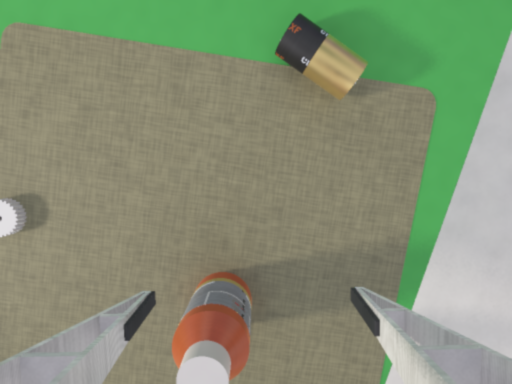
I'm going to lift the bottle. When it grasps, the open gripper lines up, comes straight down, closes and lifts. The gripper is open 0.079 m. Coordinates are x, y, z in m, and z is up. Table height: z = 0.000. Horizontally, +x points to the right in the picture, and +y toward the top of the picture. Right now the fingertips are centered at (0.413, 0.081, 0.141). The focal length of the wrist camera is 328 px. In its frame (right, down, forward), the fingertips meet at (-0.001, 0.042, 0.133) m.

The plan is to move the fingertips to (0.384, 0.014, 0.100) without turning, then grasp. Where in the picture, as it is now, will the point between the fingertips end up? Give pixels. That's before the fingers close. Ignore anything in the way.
(201, 383)

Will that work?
Yes

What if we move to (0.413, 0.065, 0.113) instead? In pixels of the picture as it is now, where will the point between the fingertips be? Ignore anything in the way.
(253, 302)

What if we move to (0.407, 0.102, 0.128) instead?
(239, 238)
